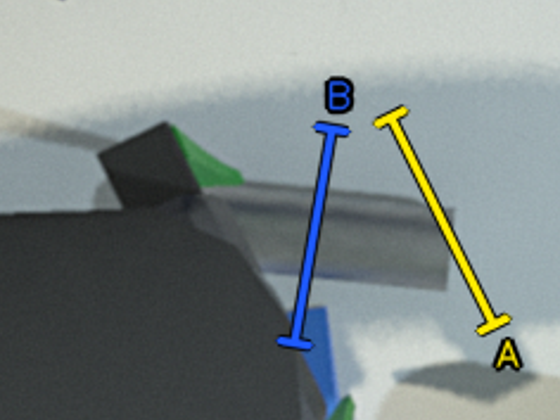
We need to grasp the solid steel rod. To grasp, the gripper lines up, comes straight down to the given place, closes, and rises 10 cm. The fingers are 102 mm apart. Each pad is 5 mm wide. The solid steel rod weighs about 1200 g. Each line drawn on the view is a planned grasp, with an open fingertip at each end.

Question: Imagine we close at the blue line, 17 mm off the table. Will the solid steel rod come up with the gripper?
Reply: Yes
